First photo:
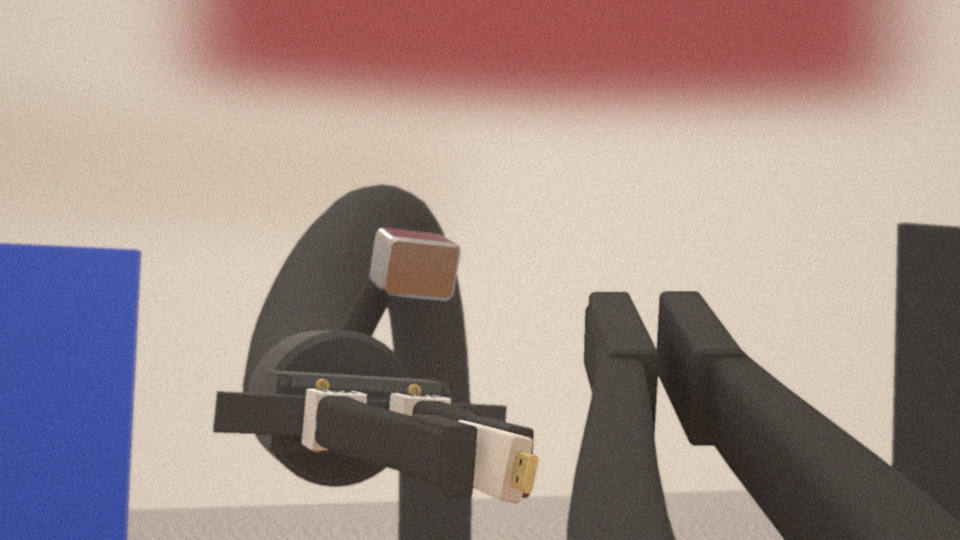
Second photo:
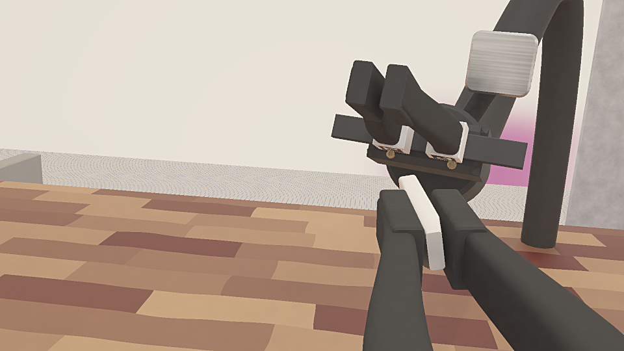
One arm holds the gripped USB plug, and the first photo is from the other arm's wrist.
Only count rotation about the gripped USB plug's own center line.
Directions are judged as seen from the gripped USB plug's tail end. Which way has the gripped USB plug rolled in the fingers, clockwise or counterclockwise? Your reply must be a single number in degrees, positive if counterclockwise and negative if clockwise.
9
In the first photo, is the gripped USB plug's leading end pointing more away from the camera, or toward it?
toward
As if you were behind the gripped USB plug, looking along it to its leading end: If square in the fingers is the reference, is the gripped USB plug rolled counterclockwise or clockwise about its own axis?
counterclockwise
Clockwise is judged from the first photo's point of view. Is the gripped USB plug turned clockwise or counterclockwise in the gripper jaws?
clockwise
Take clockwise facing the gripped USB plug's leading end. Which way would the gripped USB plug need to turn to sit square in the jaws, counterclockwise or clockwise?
counterclockwise
